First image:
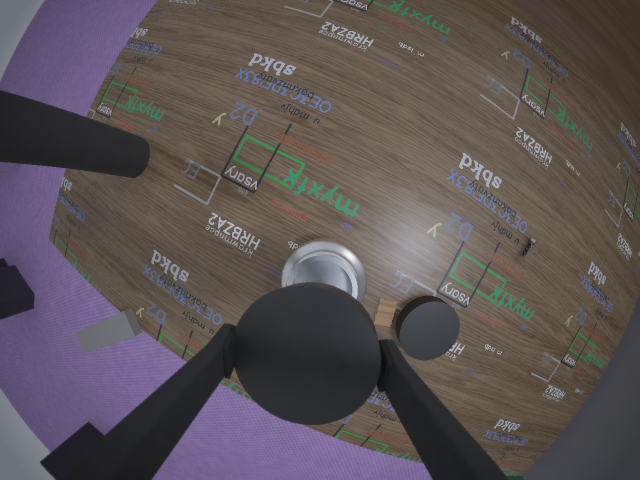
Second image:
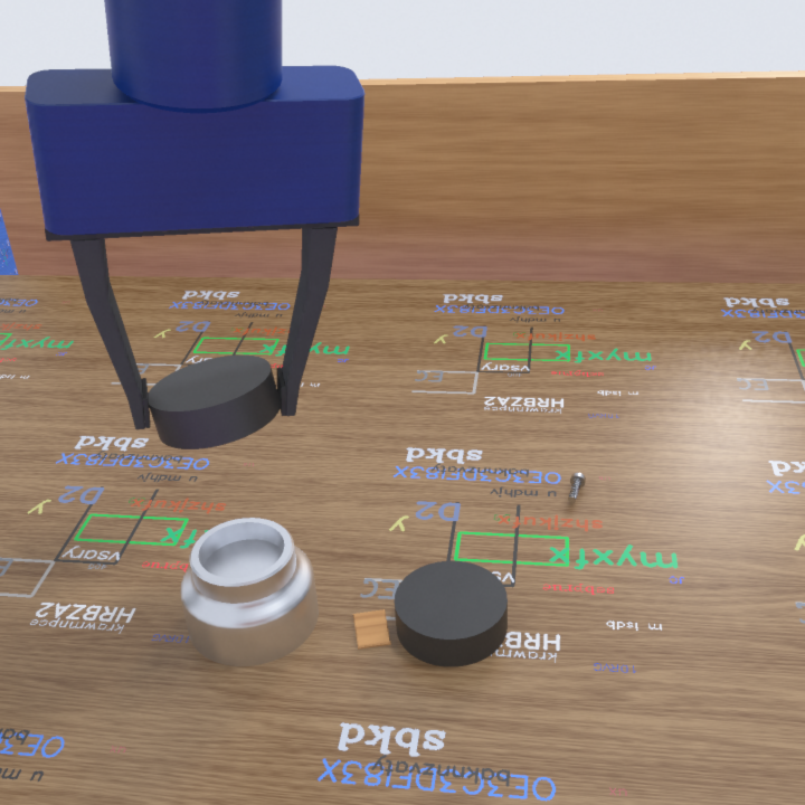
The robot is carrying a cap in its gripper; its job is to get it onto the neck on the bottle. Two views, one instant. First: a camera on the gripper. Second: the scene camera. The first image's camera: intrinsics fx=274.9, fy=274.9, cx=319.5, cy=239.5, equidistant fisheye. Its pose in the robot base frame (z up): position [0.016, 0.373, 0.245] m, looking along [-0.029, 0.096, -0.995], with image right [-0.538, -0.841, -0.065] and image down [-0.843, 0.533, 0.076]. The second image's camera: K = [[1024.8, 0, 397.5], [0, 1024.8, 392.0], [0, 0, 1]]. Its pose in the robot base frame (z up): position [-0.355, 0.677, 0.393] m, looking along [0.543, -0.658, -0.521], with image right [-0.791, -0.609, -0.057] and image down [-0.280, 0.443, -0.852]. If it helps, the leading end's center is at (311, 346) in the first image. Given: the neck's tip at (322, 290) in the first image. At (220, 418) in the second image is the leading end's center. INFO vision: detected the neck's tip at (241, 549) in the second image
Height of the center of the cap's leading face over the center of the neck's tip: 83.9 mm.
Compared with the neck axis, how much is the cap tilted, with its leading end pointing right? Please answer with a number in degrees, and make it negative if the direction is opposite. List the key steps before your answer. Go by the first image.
Leading end at (311, 346)
10 mm back along its center line: (307, 353)
If it were straight, that would be at (309, 357)
The difference has a component of 2.8 px left
At about 2.41 px/mm, that's 2.8 / 2.41 = 1.2 mm
Its back end leans asin(1.2 / 10) = 7° that way, so its leading end points right
So: 7

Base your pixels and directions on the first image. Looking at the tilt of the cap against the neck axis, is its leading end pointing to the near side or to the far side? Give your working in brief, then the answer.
Leading end at (311, 346)
10 mm back along its center line: (307, 353)
If it were straight, that would be at (309, 357)
The difference has a component of 2.6 px to the near side
At about 2.05 px/mm, that's 2.6 / 2.05 = 1.3 mm
Its back end leans asin(1.3 / 10) = 7° that way, so its leading end points to the far side
So: Far side

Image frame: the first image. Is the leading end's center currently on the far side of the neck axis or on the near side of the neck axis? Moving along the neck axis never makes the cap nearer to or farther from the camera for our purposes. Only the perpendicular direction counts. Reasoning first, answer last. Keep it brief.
The first image: leading end at (311, 346), neck at (322, 290)
The second image: leading end at (220, 418), neck at (241, 549)
Let g be the gap along the axis, d the offset away from the first image's camera, and s the offset to the right in the first image
s ≈ 1.1 mm
In the first image it looks 26.1 mm out along the axis: 0.26 g + 0.96 d - 0.01 s = 26.1
In the second image it looks 62.6 mm out along the axis: 0.78 g - 0.63 d - 0.06 s = 62.6
Solving: g = 83.9 mm, d = 4.5 mm
So: Far side
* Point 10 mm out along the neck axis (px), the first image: (321, 294)
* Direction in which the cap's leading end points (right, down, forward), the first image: [0.15, 0.07, 0.99]
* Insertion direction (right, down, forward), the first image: [0.07, -0.08, 0.99]
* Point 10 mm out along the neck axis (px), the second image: (239, 534)
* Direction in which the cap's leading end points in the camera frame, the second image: [0.19, 0.89, 0.41]
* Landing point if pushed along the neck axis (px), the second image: (243, 554)
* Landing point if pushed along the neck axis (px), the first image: (322, 296)

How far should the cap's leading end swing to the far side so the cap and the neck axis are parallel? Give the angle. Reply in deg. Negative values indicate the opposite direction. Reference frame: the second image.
8

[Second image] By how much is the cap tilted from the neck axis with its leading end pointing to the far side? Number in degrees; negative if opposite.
-8
